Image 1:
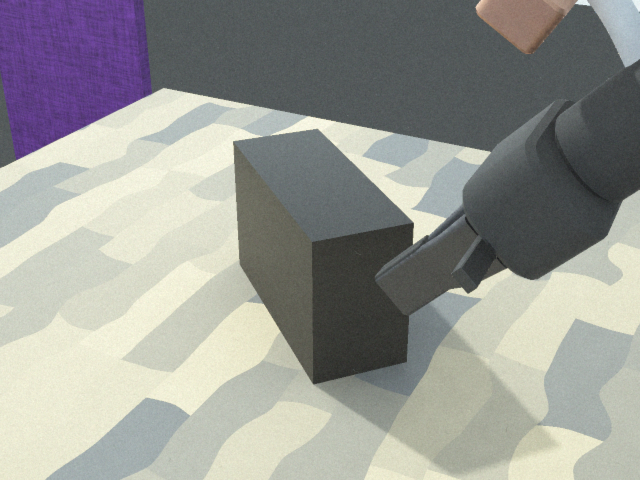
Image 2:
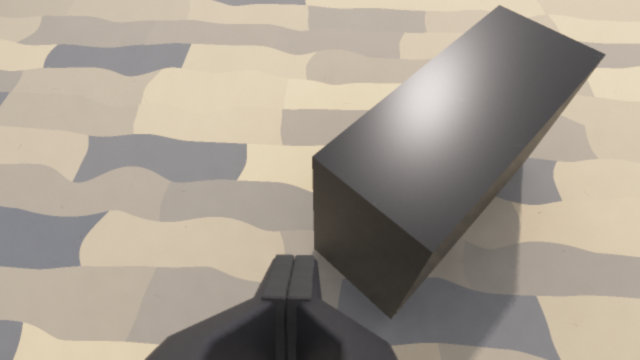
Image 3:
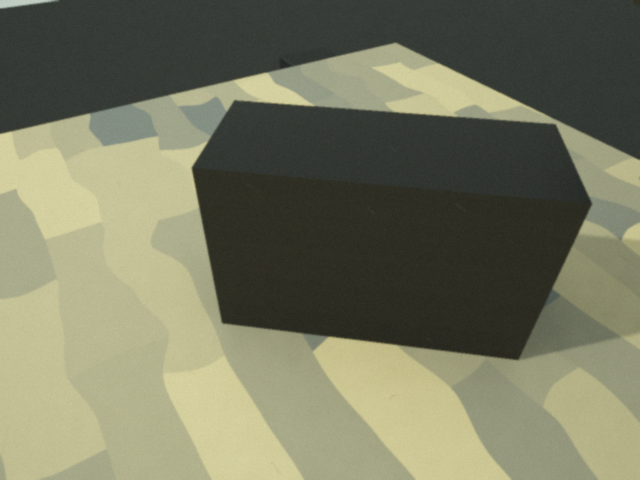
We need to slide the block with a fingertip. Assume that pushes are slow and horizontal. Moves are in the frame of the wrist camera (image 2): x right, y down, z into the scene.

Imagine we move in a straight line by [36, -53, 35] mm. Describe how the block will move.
It slides, and turns clockwise by about 10° (seen from above).

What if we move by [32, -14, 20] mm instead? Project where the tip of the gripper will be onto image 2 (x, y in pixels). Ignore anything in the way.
[373, 243]
